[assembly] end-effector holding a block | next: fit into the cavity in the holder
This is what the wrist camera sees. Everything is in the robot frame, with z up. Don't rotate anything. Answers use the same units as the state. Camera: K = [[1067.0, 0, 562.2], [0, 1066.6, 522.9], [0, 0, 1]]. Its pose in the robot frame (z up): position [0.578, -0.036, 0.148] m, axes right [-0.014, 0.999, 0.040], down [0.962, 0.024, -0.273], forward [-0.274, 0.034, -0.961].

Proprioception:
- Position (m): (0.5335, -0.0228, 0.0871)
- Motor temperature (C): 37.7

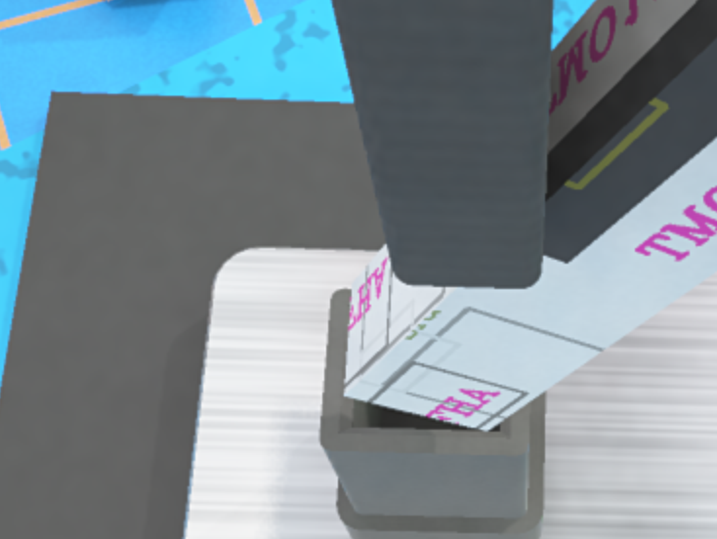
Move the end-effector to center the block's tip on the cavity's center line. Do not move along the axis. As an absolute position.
(0.5304, -0.0226, 0.0871)

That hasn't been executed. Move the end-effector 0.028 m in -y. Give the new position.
(0.5335, -0.0508, 0.0871)
